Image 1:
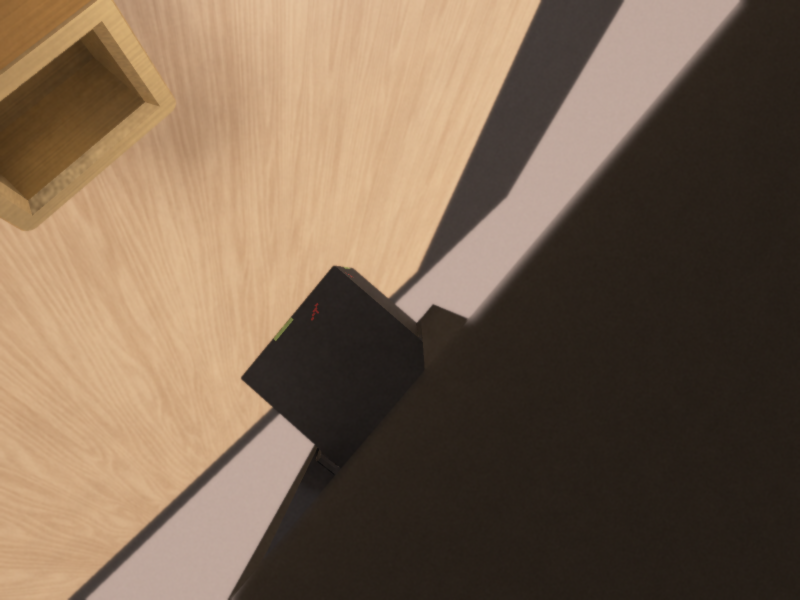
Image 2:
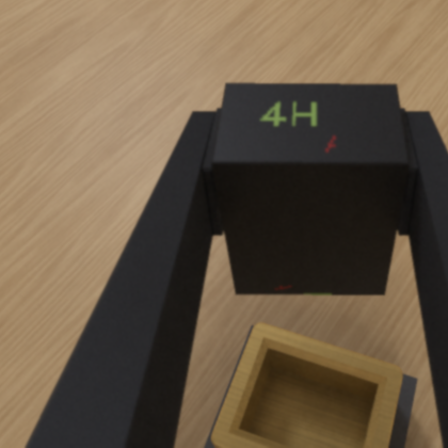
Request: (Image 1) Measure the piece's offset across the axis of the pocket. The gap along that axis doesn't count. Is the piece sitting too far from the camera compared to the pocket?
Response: Yes

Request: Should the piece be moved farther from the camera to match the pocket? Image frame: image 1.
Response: No

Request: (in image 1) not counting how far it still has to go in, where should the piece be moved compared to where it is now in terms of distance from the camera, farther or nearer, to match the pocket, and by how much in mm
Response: nearer, 15.0 mm

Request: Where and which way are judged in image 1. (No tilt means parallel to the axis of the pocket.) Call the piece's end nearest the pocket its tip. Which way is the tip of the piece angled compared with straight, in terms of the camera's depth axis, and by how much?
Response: Toward the camera, 6°
